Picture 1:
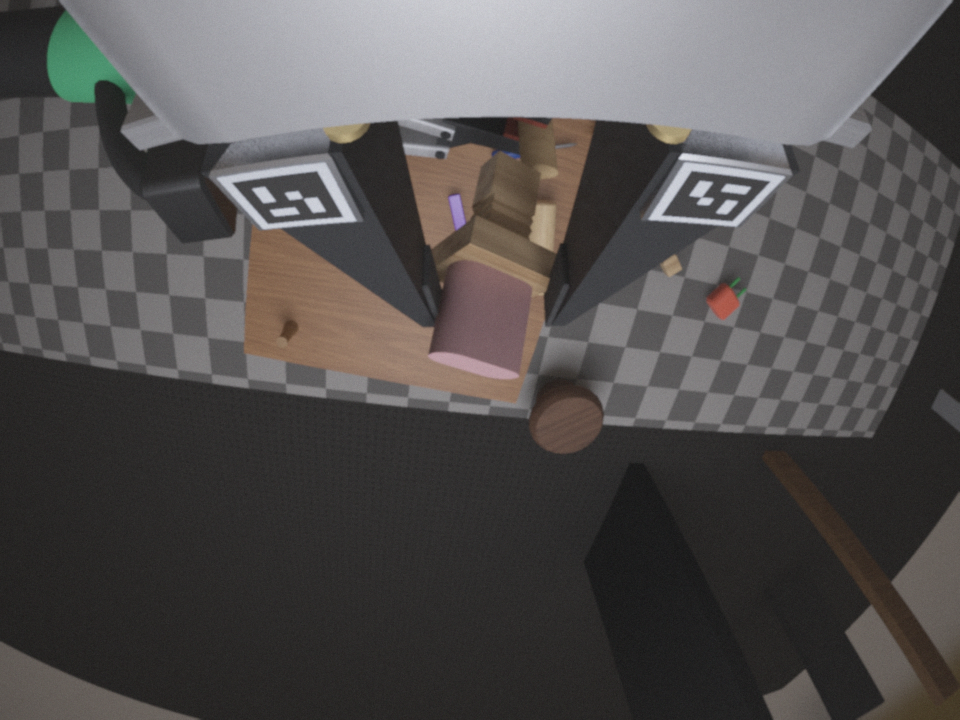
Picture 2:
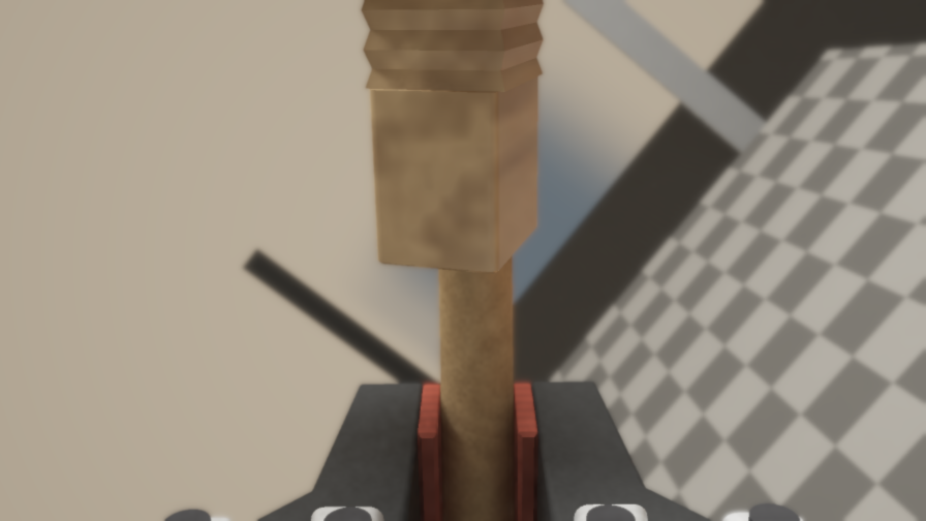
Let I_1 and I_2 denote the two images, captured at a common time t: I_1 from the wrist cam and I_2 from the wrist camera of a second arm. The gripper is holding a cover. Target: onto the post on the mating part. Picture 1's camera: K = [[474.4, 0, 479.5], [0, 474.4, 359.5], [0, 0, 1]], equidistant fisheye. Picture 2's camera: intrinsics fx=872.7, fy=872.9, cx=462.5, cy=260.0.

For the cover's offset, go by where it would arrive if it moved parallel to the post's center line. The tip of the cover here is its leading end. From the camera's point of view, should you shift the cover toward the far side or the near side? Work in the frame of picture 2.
The far side
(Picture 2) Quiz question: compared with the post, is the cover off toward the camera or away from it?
Toward it
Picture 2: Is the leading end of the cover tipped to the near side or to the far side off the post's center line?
Far side
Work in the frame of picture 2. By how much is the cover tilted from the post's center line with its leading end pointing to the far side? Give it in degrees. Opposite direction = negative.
11
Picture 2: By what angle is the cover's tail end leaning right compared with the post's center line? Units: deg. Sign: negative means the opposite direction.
0
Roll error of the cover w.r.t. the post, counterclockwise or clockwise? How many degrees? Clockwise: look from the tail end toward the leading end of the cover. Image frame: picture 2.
Clockwise, 17°
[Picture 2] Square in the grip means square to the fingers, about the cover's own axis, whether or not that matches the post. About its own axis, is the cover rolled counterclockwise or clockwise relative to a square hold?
Clockwise
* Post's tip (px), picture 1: (539, 171)
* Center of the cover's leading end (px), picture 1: (510, 169)
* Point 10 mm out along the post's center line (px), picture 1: (541, 193)
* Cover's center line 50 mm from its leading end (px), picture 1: (487, 292)
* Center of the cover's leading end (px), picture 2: (461, 244)
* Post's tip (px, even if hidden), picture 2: (475, 251)
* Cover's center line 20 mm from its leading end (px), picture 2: (458, 66)
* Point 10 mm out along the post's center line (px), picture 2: (474, 173)
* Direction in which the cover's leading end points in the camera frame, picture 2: [0.02, 0.95, 0.31]
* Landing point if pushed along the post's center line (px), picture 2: (462, 263)
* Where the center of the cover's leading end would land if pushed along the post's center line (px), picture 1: (510, 165)
